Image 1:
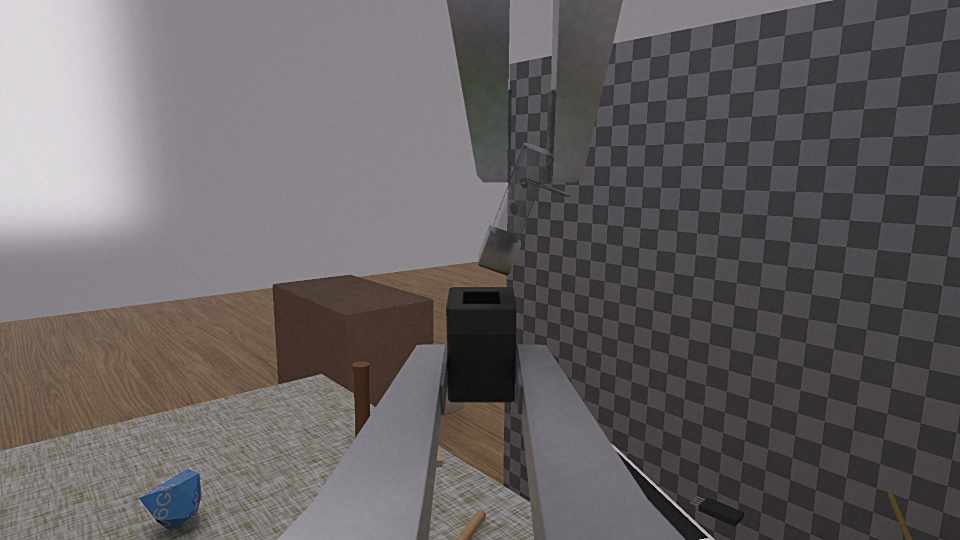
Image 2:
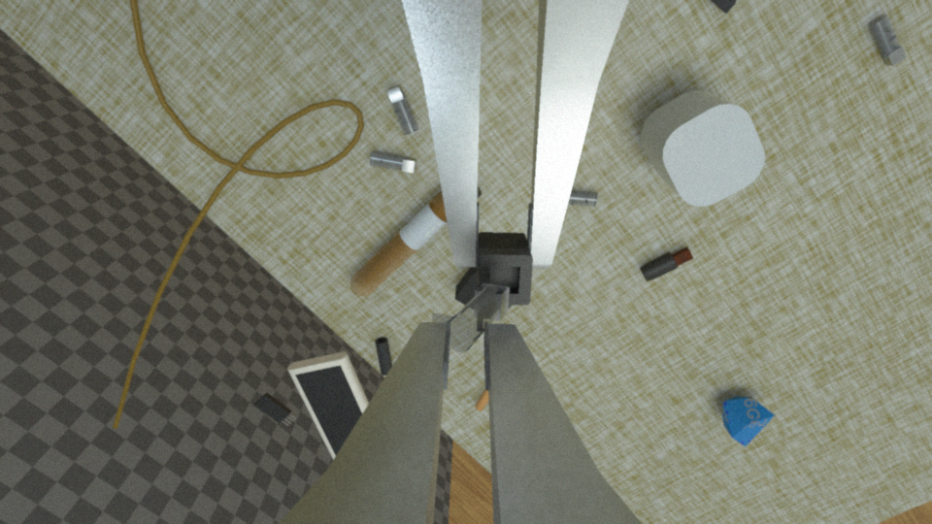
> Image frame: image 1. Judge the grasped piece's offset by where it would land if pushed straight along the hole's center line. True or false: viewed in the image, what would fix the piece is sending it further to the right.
False
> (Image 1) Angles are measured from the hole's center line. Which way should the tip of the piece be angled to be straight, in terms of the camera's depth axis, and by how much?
Toward the camera, 4°
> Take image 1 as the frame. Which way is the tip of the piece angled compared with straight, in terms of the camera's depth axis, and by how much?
Away from the camera, 4°
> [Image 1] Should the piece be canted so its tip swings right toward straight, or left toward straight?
Right
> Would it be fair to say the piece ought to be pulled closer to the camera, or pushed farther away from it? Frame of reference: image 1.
pulled
